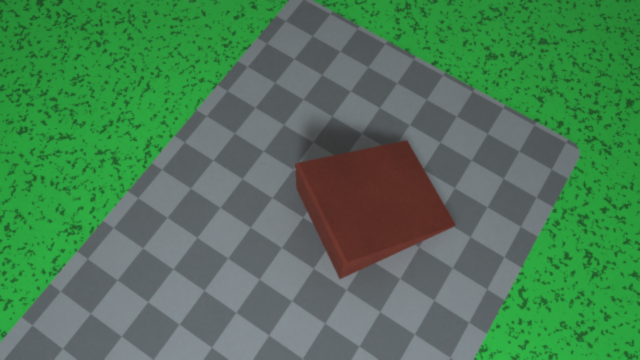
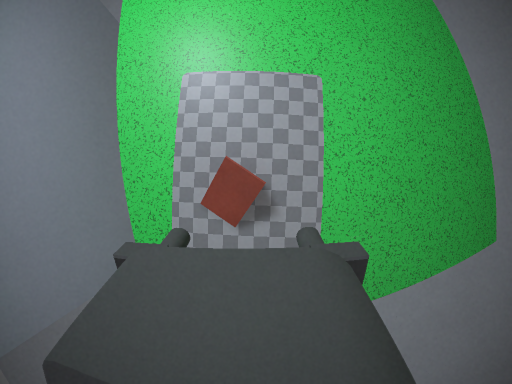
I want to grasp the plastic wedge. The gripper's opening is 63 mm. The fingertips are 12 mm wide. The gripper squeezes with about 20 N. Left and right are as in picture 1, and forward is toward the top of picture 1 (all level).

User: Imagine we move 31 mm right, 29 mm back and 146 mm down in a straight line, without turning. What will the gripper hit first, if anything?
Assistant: Nothing
